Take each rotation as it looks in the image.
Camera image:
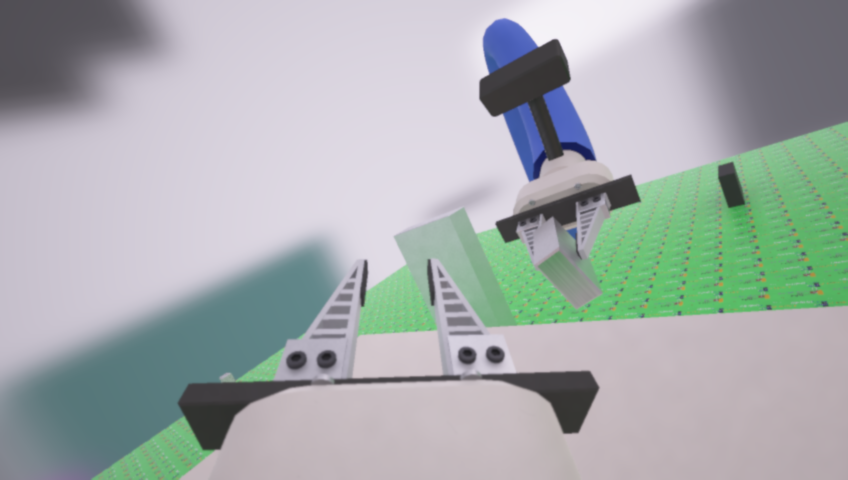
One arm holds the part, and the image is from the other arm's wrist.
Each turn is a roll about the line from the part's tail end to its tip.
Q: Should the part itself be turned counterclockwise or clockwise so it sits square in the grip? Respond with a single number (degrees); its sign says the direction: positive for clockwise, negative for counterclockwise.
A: +18.7
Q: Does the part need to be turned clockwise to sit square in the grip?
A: Yes
